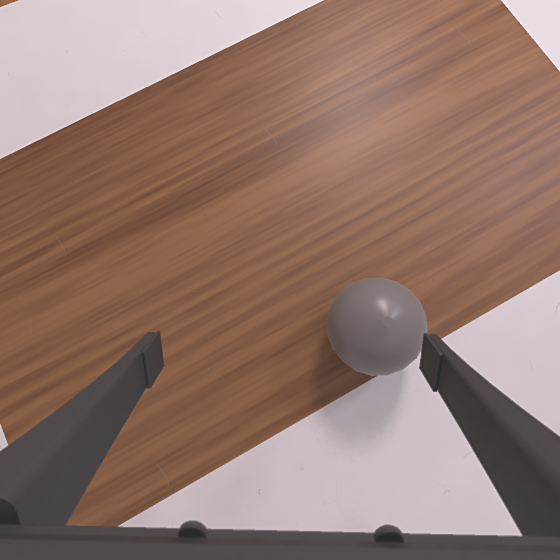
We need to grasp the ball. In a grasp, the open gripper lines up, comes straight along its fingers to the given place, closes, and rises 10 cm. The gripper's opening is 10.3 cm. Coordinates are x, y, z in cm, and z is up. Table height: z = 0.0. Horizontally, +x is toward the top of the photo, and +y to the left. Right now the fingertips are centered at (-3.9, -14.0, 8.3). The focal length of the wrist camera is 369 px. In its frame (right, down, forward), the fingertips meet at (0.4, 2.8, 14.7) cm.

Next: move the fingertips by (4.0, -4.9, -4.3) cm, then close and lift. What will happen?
It slips out as the fingers close.

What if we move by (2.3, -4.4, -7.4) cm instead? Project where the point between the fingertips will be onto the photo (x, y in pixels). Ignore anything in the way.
(362, 311)

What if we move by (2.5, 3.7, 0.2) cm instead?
(199, 286)

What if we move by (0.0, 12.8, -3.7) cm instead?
(38, 350)

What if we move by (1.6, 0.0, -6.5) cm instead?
(290, 323)

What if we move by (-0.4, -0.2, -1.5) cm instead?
(294, 360)

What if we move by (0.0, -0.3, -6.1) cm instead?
(296, 350)

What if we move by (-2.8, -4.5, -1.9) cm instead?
(394, 417)

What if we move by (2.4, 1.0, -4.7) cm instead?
(271, 304)
